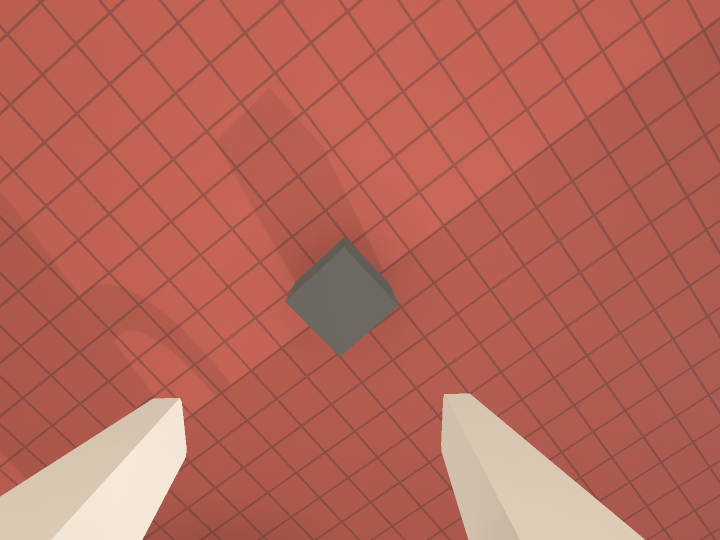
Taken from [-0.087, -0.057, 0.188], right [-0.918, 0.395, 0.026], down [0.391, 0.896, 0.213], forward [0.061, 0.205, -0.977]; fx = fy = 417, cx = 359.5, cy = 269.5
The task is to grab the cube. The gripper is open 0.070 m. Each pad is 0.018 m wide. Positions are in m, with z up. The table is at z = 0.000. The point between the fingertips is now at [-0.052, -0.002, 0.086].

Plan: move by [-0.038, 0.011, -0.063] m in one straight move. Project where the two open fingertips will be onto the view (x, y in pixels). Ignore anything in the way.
[336, 325] and [503, 324]

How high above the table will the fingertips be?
0.023 m

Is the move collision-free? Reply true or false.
false

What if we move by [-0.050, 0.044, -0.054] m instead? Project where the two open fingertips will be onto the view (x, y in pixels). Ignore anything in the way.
[394, 392] and [563, 390]

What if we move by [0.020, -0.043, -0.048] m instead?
[129, 274] and [322, 272]
